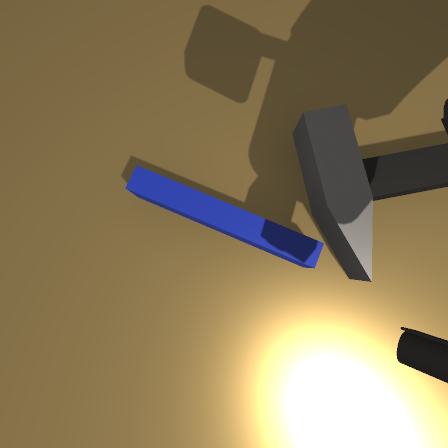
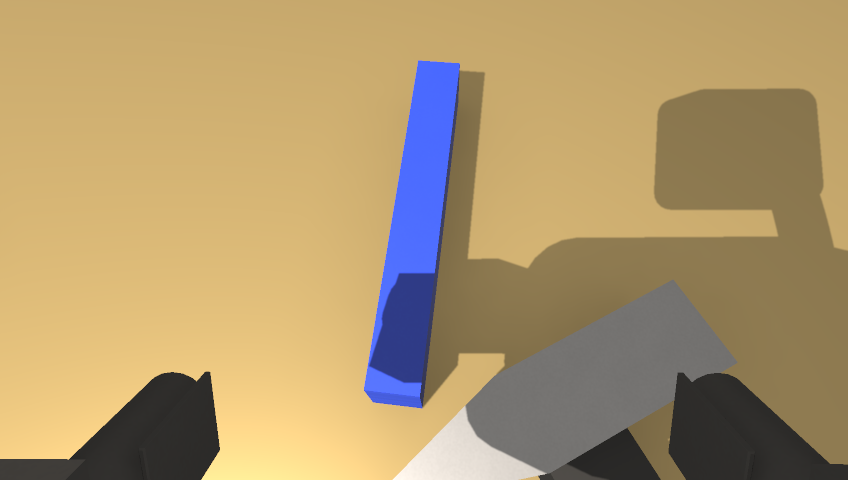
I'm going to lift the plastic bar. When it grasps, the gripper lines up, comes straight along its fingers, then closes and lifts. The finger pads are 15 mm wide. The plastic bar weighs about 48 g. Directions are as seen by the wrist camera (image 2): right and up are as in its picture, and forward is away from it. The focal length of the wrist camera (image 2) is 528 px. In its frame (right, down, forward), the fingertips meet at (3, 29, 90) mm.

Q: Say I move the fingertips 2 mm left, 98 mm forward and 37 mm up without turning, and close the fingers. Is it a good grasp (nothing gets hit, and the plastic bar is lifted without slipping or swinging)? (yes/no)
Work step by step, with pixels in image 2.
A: Open fingertips: (317, 218) and (535, 216)
Their height above the table: 18 mm
Way in: clear.
The fingers overlap it by 14 mm from their tips.
Width at the pads: 18 mm
Once gripped, the pads press on it head-on.
Weight: about 48 g
Center of mass: (420, 218)
The pads can hold that.
Answer: yes
